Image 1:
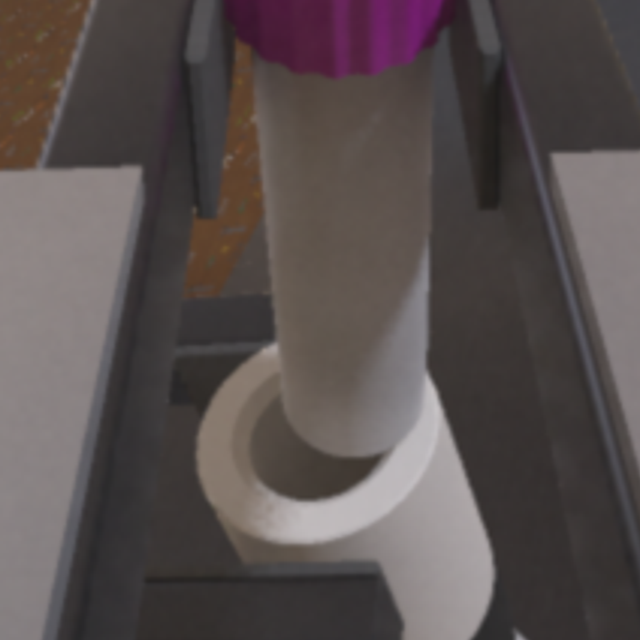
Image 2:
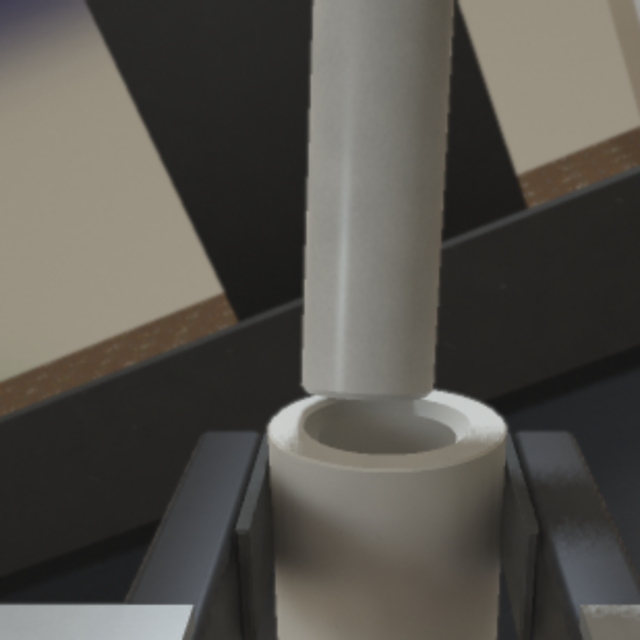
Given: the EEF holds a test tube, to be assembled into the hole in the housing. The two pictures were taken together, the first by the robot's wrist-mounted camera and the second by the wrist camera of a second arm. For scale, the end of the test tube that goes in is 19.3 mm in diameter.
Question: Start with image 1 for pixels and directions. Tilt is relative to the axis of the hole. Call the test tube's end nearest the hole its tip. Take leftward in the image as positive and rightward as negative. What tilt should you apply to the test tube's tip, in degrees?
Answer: -11°
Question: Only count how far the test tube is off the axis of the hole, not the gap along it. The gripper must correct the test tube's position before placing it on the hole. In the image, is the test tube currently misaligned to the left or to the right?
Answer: To the right
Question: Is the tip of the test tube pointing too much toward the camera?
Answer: No
